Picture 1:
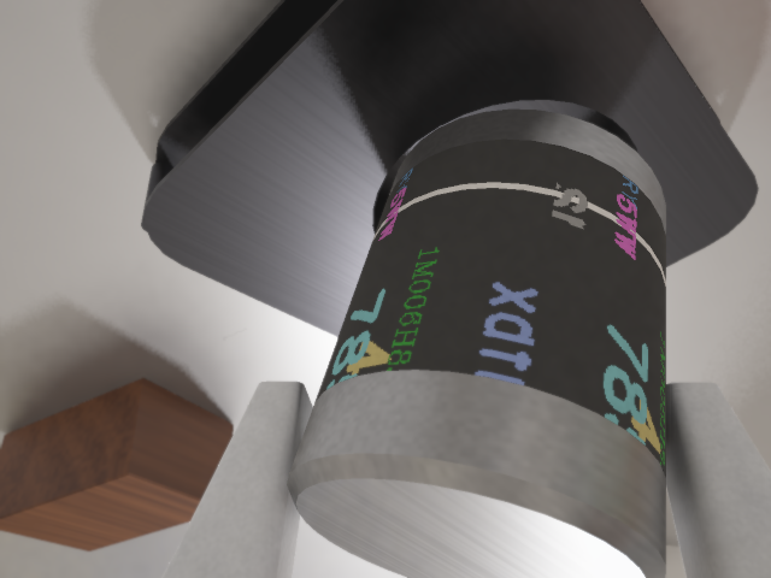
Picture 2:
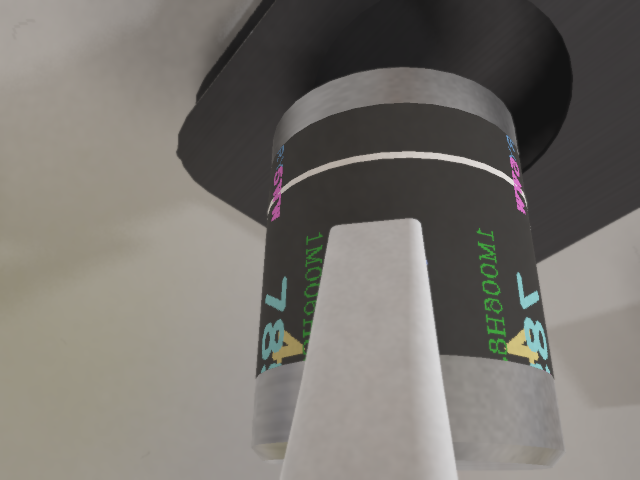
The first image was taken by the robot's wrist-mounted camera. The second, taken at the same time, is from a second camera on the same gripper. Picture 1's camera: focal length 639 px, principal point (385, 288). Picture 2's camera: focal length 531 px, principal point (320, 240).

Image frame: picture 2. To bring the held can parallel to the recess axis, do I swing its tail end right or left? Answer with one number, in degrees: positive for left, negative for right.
-1

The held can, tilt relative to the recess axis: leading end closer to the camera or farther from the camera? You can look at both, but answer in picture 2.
Closer

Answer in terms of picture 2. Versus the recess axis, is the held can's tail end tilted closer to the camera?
No

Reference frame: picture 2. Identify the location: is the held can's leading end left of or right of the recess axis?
Left

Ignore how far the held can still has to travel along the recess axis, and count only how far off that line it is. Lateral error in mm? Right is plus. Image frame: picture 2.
-10.5 mm
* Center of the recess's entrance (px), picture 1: (505, 211)
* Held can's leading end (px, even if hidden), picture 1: (522, 212)
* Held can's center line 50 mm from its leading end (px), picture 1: (477, 461)
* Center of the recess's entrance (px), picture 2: (437, 112)
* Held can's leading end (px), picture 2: (390, 143)
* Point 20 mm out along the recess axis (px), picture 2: (445, 168)
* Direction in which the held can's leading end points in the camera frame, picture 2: [0.02, -0.91, 0.42]
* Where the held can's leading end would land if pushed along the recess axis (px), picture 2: (389, 116)
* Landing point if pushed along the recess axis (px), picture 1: (511, 174)
